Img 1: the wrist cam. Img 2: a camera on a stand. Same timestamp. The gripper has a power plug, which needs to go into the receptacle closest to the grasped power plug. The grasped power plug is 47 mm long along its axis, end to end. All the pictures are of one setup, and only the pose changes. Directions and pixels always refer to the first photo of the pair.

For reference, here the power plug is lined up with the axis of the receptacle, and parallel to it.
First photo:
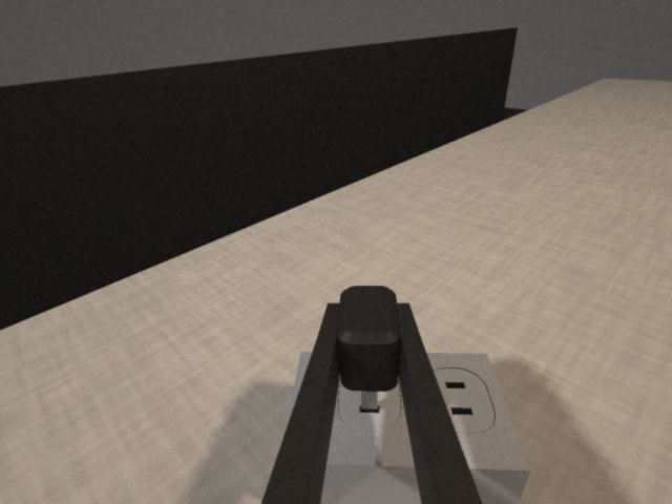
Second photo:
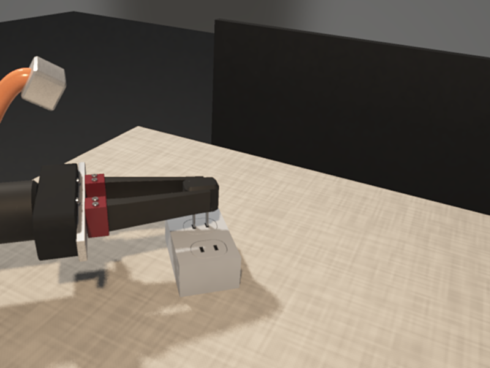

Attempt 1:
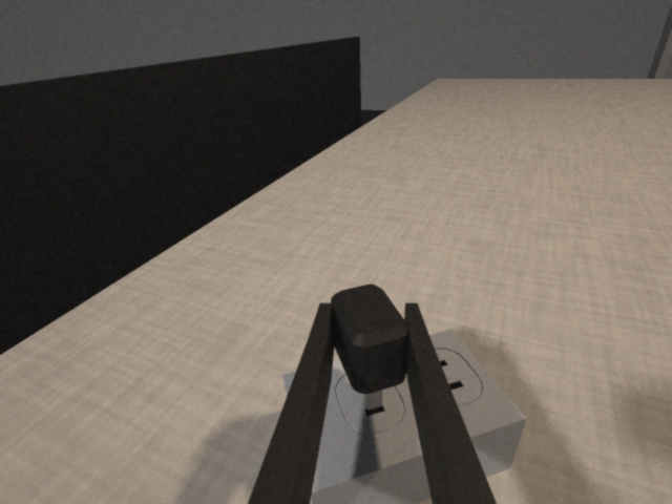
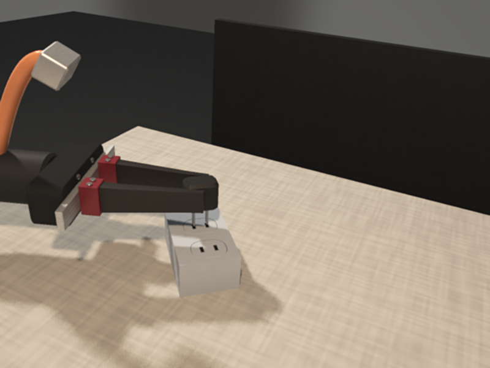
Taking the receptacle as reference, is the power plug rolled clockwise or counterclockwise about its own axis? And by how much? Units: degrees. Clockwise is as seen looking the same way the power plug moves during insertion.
0°

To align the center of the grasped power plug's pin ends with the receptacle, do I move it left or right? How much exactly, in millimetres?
0.1 mm right

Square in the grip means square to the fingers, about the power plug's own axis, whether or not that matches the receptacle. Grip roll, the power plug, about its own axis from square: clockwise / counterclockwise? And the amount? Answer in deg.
21° counterclockwise
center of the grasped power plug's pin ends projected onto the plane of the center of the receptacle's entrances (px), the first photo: [368, 398]

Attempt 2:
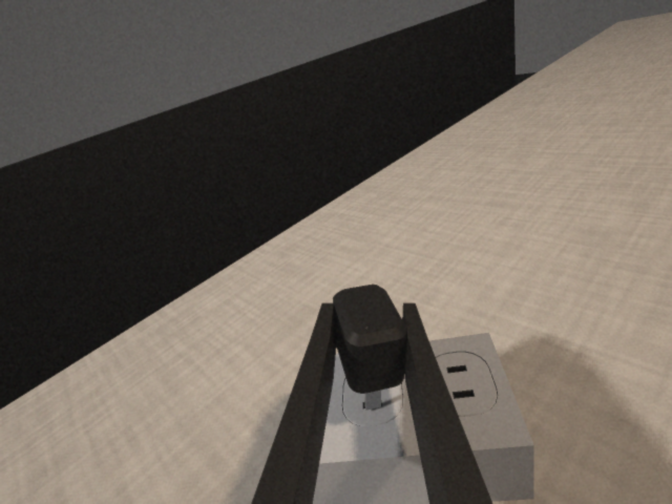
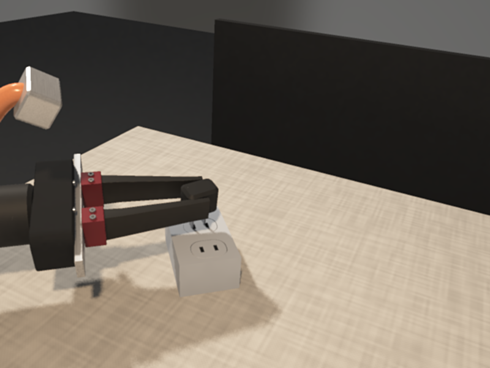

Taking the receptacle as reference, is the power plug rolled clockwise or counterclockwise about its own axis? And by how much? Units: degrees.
16° counterclockwise

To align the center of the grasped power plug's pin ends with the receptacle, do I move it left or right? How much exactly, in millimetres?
1.8 mm right

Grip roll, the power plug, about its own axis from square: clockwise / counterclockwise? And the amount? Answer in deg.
16° counterclockwise
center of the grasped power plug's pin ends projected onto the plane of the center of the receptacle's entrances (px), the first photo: [369, 397]

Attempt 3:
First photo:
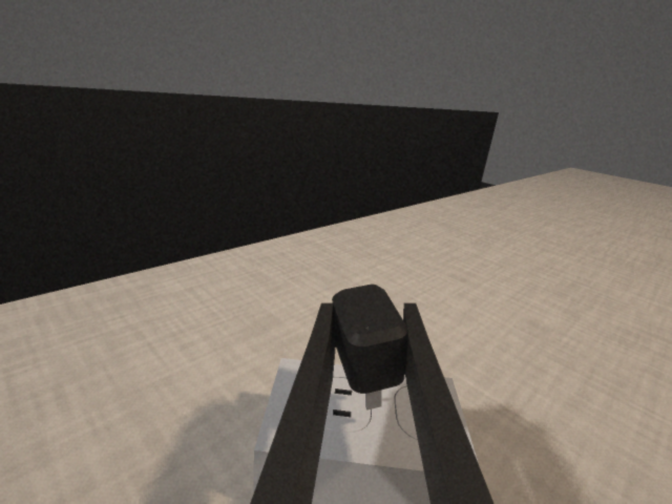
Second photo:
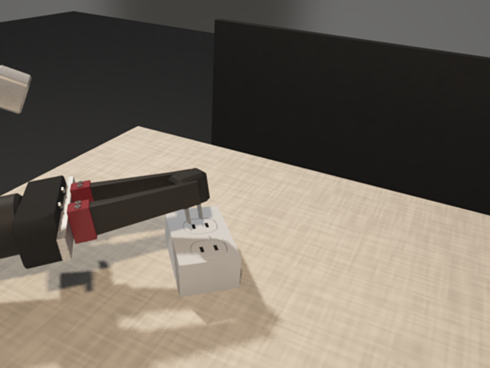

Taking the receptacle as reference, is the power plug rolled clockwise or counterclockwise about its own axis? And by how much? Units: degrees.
18° counterclockwise

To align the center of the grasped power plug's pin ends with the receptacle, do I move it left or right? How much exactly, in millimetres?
10.6 mm left

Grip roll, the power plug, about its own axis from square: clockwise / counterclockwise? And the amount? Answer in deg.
18° counterclockwise
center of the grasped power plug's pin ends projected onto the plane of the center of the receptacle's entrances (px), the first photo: [364, 417]

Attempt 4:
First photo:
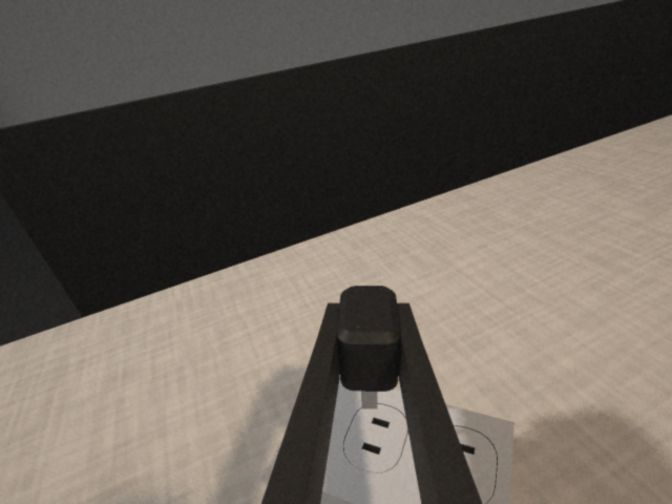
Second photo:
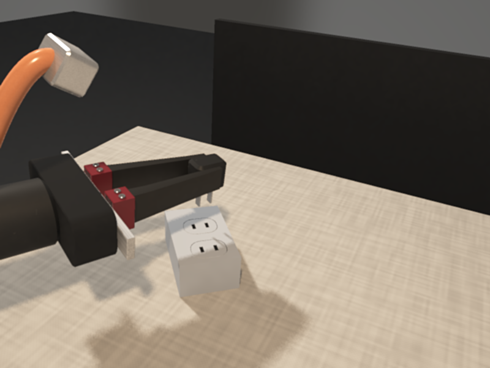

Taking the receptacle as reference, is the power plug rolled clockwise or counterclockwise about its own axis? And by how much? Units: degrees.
20° counterclockwise

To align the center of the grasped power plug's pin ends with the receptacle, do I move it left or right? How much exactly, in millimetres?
0.5 mm right

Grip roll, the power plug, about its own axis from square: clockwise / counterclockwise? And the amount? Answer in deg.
0°
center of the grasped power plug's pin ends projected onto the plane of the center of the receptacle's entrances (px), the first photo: [374, 427]
